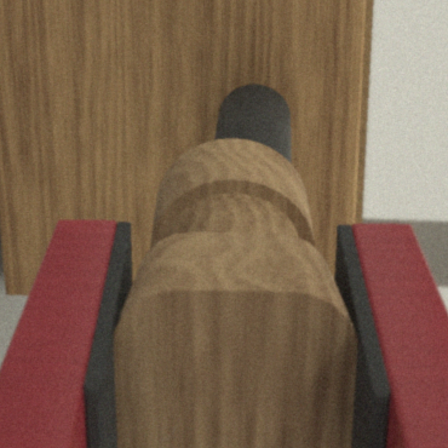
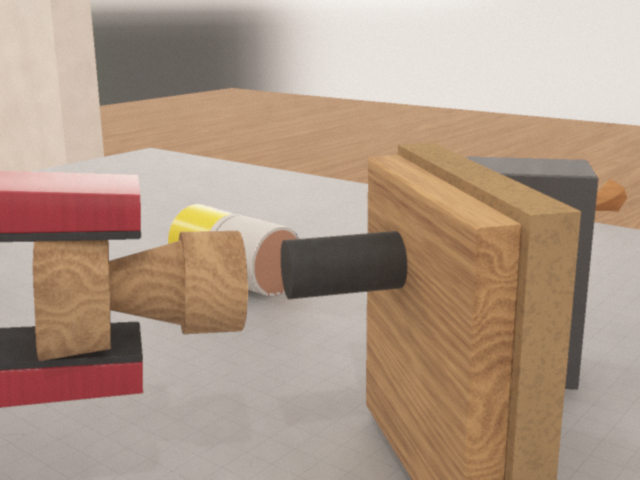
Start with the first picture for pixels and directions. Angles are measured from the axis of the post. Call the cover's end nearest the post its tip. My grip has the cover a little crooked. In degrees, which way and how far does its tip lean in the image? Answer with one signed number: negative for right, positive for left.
3°
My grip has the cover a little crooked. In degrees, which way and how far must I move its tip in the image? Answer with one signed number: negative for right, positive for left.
-3°
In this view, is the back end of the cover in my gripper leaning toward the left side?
No
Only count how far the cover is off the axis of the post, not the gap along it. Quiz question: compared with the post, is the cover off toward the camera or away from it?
Toward it
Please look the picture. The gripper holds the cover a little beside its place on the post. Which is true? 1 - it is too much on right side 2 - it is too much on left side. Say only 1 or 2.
2
